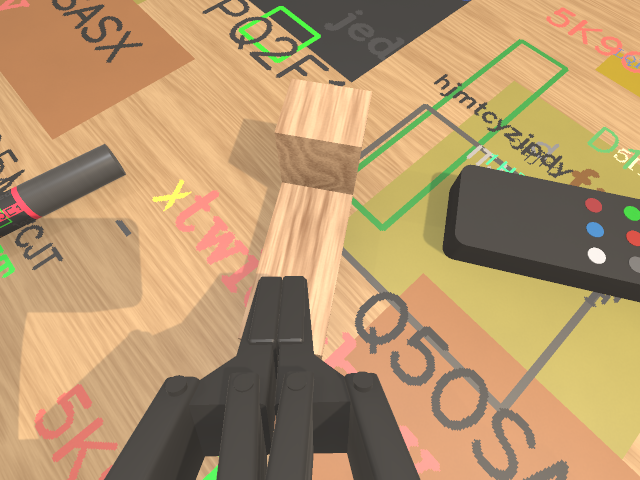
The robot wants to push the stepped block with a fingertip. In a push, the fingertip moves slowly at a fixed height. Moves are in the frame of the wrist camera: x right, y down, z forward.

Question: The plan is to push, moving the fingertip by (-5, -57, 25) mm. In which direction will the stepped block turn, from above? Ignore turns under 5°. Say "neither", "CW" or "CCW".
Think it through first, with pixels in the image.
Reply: The push goes from (284, 303) to (277, 152).
In the image, it goes mostly up.
The center of mass is at (313, 200). Projected to the push's height, it's at (313, 183).
The push's line passes left of the center of mass.
Pushing up, left of the center of mass, turns it clockwise.
Answer: CW
